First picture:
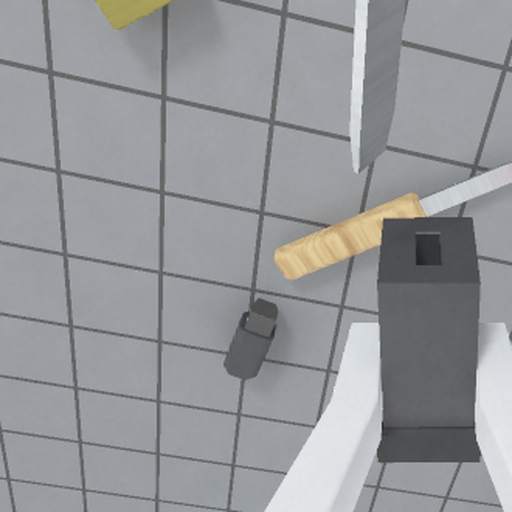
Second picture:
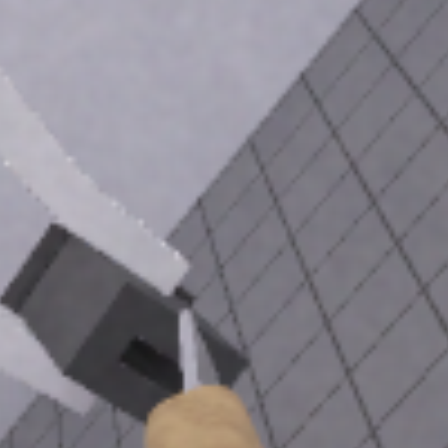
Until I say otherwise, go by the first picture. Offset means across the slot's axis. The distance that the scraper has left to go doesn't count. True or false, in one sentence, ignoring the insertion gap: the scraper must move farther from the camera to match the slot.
True, it must move farther from the camera.
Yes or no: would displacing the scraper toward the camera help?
No
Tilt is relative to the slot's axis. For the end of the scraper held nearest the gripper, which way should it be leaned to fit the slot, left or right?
left
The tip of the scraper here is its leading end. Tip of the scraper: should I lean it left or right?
Right.
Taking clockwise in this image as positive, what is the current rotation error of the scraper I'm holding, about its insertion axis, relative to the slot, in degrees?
+31°
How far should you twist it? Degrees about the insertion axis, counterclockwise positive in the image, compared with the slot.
+31
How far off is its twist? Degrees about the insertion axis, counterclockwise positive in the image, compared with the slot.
-31
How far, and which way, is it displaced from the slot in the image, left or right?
10 mm left
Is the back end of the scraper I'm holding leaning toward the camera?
Yes.
